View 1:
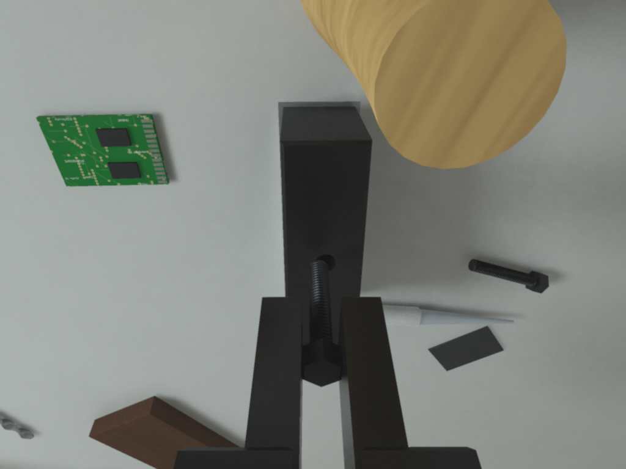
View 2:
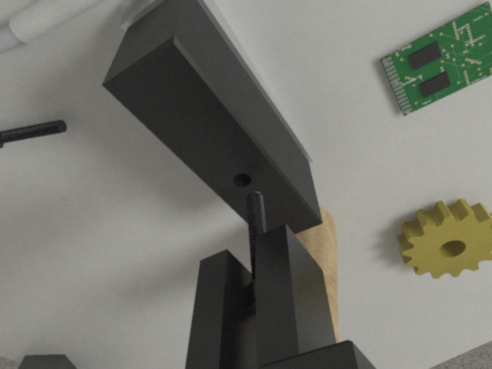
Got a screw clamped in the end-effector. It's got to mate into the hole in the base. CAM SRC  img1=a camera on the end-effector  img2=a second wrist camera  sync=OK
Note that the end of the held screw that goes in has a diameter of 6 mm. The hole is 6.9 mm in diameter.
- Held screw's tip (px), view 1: (318, 266)
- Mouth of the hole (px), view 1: (325, 263)
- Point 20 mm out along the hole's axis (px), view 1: (330, 302)
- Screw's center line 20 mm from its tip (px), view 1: (320, 310)
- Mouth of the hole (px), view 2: (242, 180)
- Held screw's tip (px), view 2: (254, 196)
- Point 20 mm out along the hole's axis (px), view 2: (244, 225)
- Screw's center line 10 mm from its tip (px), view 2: (256, 218)
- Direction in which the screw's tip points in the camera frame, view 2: [-0.06, -0.69, 0.72]
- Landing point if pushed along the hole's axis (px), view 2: (253, 182)
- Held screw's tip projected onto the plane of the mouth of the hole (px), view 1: (317, 255)
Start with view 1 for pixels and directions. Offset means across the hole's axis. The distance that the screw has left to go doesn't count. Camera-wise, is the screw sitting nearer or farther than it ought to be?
nearer
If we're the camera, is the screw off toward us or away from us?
toward us
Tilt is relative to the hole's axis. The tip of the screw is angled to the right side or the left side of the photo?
It is angled to the right side.
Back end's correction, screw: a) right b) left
a
